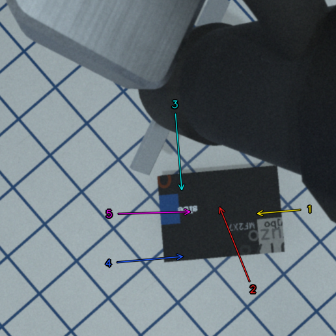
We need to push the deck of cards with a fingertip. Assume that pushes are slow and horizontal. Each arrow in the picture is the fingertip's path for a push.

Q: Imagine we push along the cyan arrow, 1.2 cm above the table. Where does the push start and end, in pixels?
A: From [175, 113] to [181, 189]

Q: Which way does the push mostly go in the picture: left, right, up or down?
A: down

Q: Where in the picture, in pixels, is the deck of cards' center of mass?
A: [221, 211]

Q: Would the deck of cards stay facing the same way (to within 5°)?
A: No.
